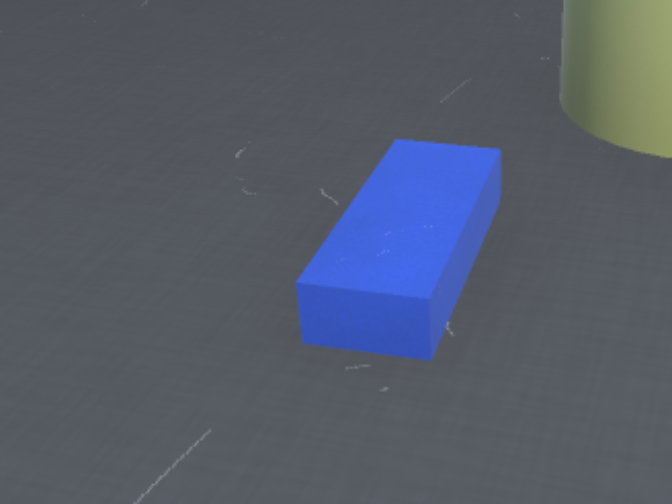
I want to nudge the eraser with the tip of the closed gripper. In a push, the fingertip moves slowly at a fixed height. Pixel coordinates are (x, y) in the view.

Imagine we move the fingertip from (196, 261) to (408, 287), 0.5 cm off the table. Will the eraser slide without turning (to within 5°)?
No.
